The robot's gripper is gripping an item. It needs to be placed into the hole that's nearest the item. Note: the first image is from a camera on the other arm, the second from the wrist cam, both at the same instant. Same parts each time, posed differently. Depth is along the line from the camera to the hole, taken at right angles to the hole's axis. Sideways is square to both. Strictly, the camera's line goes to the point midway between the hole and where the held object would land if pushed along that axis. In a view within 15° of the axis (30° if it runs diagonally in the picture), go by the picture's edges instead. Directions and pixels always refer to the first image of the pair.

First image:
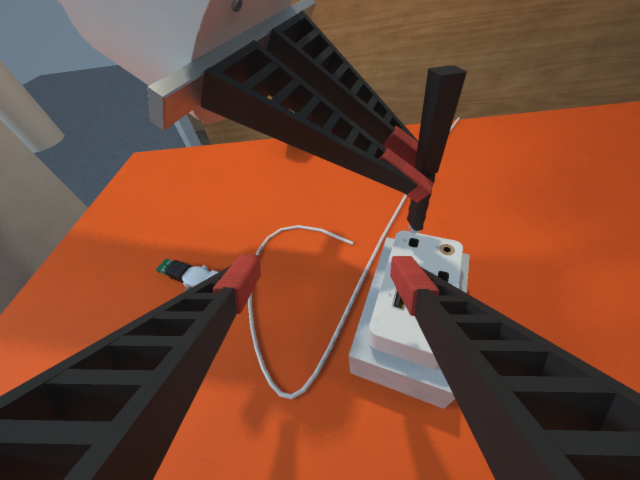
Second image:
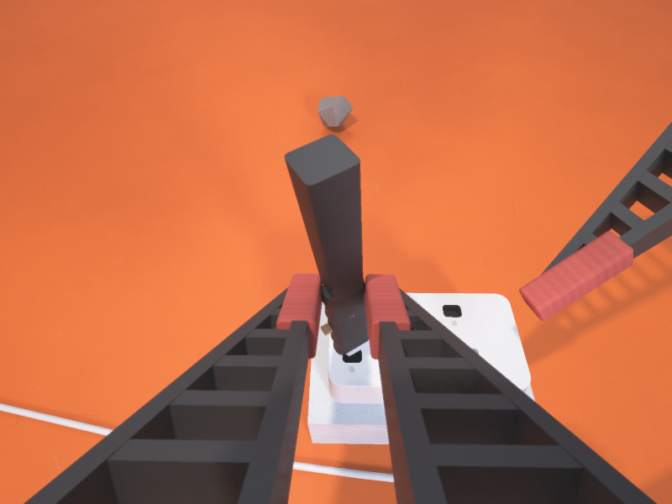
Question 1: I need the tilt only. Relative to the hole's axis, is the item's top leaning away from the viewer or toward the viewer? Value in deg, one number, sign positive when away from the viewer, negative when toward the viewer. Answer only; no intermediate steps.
5
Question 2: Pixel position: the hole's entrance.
[413, 242]
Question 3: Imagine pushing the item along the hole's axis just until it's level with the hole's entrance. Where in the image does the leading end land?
[410, 242]
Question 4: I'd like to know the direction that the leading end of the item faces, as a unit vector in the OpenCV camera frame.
[0.08, 0.72, 0.69]

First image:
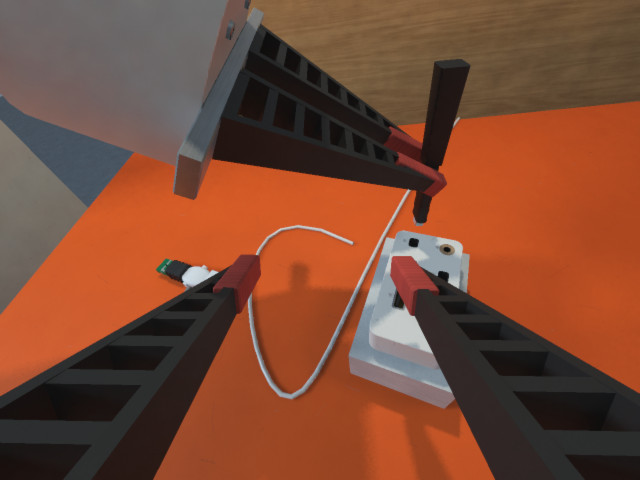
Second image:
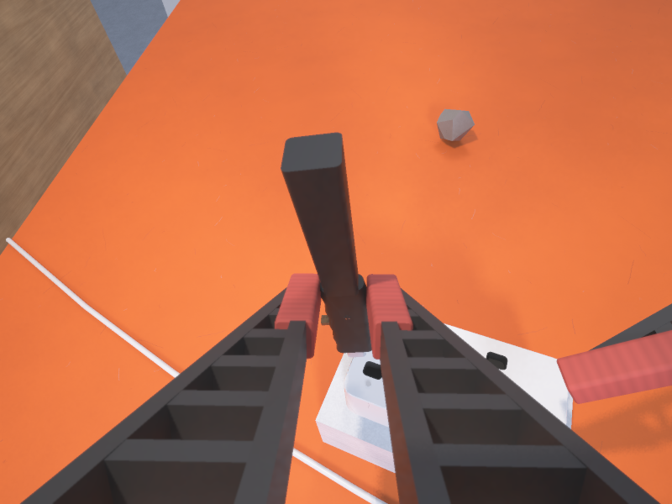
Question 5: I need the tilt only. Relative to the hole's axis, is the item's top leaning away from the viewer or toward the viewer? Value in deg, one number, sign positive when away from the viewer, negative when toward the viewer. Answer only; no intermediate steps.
5
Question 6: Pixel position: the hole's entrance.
[413, 242]
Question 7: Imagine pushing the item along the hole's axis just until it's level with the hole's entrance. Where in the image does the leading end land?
[415, 235]
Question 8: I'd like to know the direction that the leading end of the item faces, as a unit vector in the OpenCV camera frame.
[0.08, 0.71, 0.70]

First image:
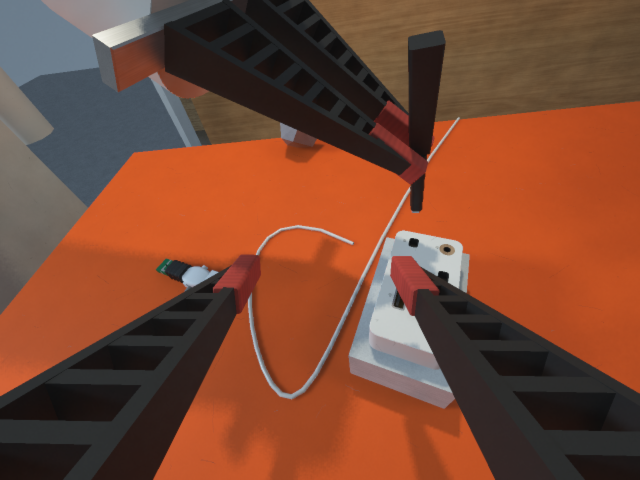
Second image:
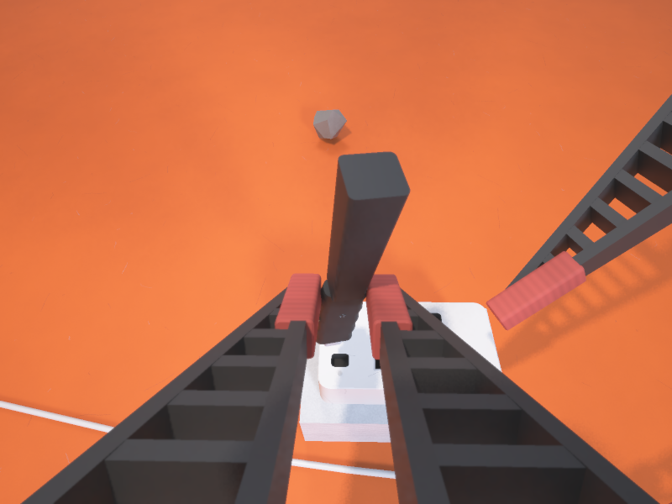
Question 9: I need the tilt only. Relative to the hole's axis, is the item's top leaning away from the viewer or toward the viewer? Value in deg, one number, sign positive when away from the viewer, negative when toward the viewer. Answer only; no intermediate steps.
-6
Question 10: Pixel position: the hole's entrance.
[413, 242]
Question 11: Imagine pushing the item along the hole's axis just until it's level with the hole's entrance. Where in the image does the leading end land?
[409, 238]
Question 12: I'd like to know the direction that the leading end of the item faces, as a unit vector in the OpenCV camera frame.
[0.23, 0.58, 0.78]
